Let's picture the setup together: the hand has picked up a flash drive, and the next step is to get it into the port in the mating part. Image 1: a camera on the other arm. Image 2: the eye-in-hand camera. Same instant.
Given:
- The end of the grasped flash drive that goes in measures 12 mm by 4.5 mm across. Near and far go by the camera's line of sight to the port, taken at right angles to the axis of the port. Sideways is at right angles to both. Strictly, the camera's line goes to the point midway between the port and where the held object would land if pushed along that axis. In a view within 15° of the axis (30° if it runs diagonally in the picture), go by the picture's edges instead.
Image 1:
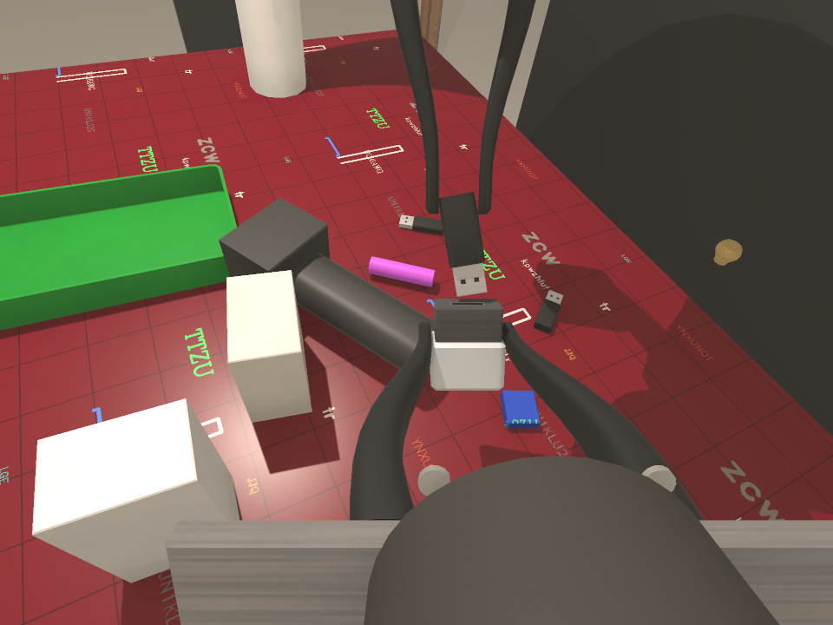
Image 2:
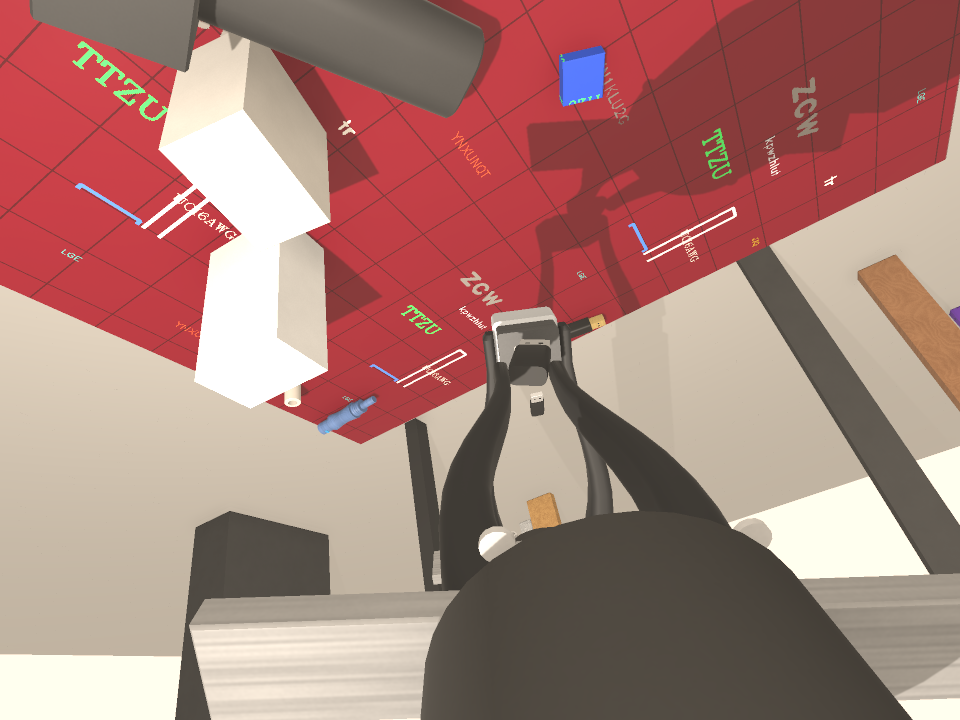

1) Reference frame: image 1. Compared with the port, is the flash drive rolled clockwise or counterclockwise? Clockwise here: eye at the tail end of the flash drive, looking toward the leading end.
clockwise
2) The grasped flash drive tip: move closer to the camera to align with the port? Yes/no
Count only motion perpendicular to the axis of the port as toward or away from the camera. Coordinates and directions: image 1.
yes
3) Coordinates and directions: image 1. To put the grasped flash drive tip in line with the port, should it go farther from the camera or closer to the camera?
closer
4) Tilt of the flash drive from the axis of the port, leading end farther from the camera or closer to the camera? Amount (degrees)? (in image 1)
closer, 0.4 degrees
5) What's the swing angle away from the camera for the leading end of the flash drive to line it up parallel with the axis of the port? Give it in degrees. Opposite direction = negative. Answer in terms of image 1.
0.4
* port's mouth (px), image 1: (467, 303)
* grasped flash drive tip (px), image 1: (472, 293)
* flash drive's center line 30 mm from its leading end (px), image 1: (459, 218)
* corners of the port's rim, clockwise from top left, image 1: (451, 302), (482, 302), (483, 305), (452, 305)
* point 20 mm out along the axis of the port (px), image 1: (468, 252)
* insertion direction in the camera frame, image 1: [0.00, 0.97, 0.25]
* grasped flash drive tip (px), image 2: (535, 344)
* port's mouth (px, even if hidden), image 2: (529, 351)
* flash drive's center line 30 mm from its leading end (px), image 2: (529, 367)
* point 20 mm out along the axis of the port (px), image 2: (535, 366)
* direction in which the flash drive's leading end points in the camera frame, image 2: [0.16, -0.30, 0.94]
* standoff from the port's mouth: 0.33 cm
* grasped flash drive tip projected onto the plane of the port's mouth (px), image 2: (534, 342)
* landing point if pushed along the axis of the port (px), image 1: (471, 301)
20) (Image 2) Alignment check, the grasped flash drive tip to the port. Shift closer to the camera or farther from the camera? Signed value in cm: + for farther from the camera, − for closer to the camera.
0.30
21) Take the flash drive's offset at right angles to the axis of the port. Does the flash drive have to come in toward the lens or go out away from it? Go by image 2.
out
